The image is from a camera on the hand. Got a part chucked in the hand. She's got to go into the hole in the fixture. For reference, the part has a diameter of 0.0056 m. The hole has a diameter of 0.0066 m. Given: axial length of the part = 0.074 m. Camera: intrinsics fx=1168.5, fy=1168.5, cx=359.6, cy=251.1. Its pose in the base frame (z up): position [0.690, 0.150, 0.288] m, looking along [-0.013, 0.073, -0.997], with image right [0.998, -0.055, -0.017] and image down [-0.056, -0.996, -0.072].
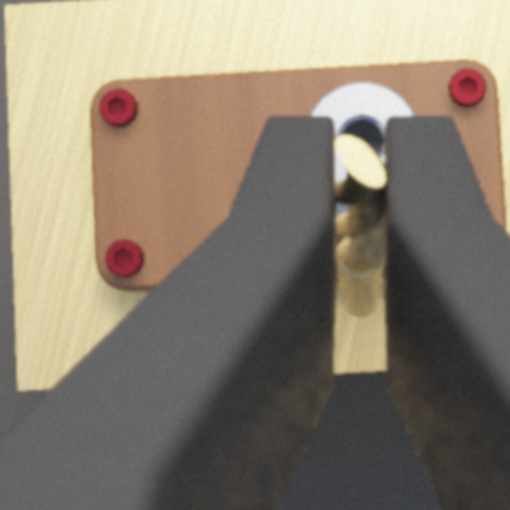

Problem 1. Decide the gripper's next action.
Swing the part's top 7° toward the bottom of the picture, pivoting on its leading end. Shift the part 24 mm toward the top of the picture. Then slide it straight in.
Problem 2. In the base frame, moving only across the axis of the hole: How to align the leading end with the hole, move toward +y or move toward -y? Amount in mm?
+y, 24 mm
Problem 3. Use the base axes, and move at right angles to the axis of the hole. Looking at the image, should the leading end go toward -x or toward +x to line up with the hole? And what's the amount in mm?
+x, 2 mm
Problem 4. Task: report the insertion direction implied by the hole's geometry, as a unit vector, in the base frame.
[0.00, 0.00, -1.00]
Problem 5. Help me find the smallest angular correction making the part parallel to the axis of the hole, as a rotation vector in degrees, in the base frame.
[7, -1, 0]
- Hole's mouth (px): (362, 139)
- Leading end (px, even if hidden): (360, 299)
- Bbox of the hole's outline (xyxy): [340, 118, 383, 161]
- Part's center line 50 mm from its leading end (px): (360, 222)
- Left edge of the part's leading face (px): (344, 299)
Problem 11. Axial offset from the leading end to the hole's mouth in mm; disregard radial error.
Hard to tell from nearly end-on: probably 0 to 10 mm. A look from the side would help.
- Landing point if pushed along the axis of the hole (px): (360, 299)
